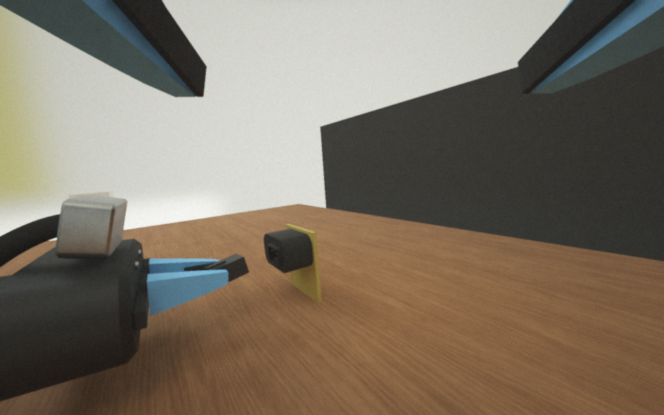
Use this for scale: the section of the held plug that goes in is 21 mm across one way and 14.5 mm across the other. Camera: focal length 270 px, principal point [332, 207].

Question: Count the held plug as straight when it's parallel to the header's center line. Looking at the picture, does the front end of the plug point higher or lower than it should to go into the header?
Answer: higher
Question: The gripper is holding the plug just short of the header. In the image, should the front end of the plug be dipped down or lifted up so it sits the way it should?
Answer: down
